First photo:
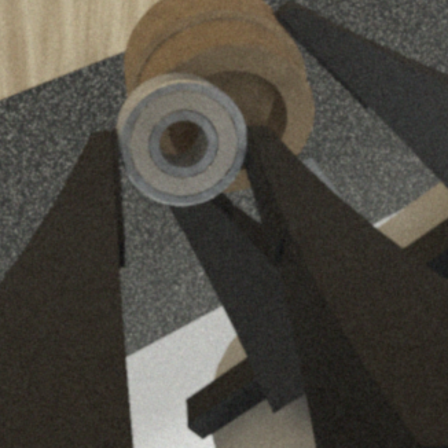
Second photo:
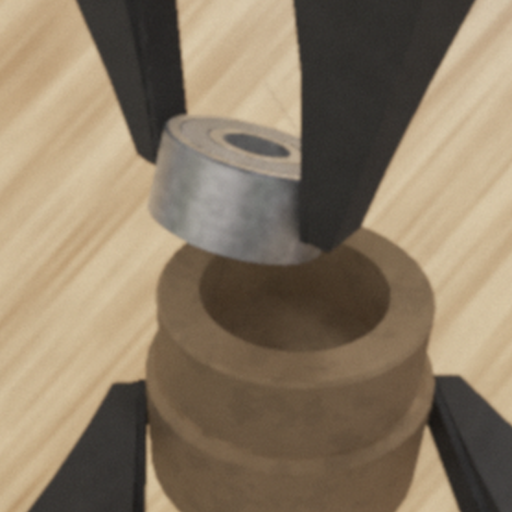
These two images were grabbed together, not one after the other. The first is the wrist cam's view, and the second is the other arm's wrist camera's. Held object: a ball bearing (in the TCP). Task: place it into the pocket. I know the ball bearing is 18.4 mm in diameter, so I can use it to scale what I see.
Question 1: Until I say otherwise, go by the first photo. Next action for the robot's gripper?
Tilt the ball bearing's tail end 6° left and 18° away from the camera, pivoting on its leading end. Move the ball bearing 8.1 mm right and 3.2 mm away from the camera. Then slide it straight in.
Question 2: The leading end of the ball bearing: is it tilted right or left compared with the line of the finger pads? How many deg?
Left, 1°
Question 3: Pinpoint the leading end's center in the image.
(175, 132)
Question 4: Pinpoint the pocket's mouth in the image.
(227, 124)
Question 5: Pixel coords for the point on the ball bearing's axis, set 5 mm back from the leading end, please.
(180, 139)
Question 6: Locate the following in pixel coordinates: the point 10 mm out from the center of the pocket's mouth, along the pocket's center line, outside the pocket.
(240, 158)
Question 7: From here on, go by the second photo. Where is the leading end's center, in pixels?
(235, 224)
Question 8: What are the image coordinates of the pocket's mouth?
(294, 288)
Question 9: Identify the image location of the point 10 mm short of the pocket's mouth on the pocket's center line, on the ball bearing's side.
(301, 202)
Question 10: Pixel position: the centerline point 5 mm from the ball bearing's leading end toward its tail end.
(247, 178)
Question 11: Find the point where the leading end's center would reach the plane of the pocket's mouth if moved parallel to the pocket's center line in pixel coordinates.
(234, 249)
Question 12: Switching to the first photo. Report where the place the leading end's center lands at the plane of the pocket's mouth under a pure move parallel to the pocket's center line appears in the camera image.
(173, 121)
